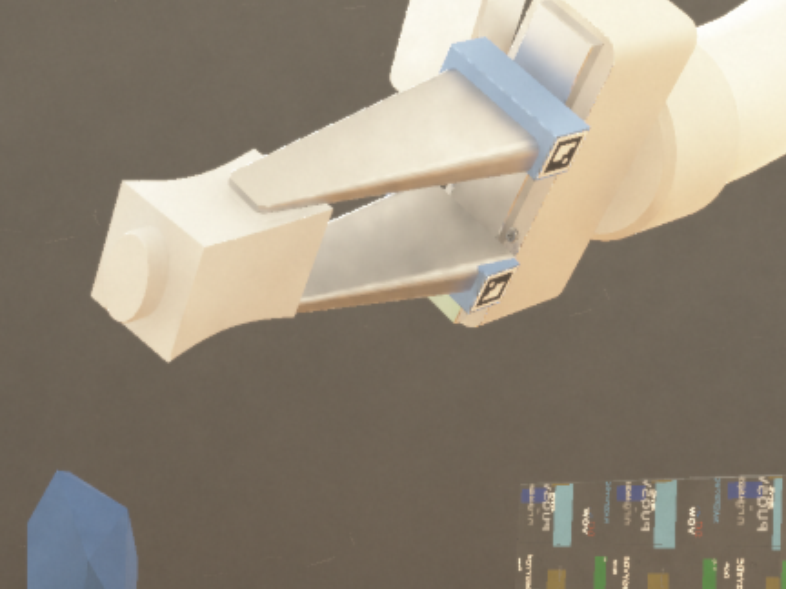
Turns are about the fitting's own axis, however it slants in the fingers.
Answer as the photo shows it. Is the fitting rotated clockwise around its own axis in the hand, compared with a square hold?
No

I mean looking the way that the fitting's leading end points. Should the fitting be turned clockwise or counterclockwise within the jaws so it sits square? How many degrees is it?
5 degrees counterclockwise

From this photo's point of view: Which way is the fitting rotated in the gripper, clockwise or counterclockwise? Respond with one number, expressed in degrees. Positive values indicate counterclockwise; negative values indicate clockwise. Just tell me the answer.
5

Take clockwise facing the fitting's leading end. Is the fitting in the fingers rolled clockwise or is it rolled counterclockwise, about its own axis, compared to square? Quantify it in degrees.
5 degrees counterclockwise
